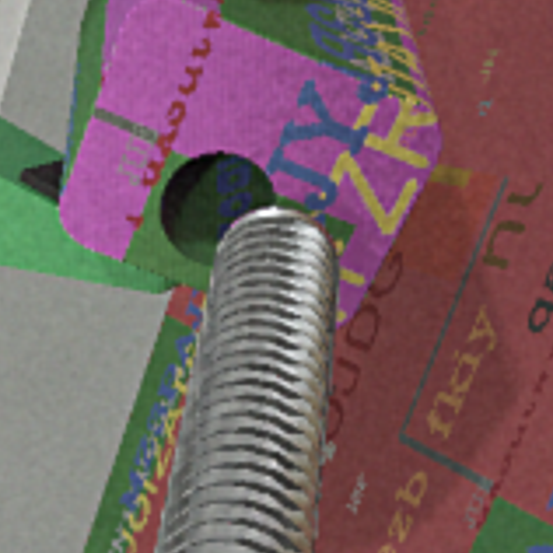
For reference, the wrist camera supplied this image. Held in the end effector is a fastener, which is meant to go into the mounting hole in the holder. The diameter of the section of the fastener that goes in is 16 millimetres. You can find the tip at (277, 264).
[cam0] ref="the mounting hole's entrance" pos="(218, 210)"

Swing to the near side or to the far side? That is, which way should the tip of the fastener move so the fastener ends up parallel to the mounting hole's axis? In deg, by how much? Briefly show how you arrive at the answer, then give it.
If it were straight, the fastener would be seen about 28° from end-on
It's seen about 29° from end-on
Its rear end leans 29 - 28 = 1° to the far side, so its tip points to the near side
Final answer: Far side, 1°
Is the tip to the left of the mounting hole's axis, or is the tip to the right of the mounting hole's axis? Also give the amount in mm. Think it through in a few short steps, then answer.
Tip at (277, 264), mounting hole at (218, 210)
Gap along the axis ≈ 25.5 mm
Pushed straight in, it lands at (268, 173)
Its miss has a component of 52.8 px right
Scale that way ≈ 7.27 px/mm
Offset = 52.8 / 7.27 = 7.3 mm
Final answer: Right, 7.3 mm
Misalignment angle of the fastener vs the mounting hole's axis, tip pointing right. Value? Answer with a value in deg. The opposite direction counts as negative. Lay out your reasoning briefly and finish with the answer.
Tip at (277, 264)
50 mm back along its center line: (240, 514)
If it were straight, that would be at (301, 505)
The difference has a component of 61.4 px left
At about 9.89 px/mm, that's 61.4 / 9.89 = 6.2 mm
Its rear end leans asin(6.2 / 50) = 7° that way, so its tip points right
Final answer: +7
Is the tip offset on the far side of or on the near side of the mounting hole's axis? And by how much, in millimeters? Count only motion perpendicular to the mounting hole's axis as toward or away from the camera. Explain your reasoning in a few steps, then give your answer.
Tip at (277, 264), mounting hole at (218, 210)
Gap along the axis ≈ 25.5 mm
Pushed straight in, it lands at (268, 173)
Its miss has a component of 31.9 px to the near side
Scale that way ≈ 7.1 px/mm
Offset = 31.9 / 7.1 = 4.5 mm
Final answer: Near side, 4.5 mm
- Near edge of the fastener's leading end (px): (274, 209)
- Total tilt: 7°
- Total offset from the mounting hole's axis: 8.5 mm
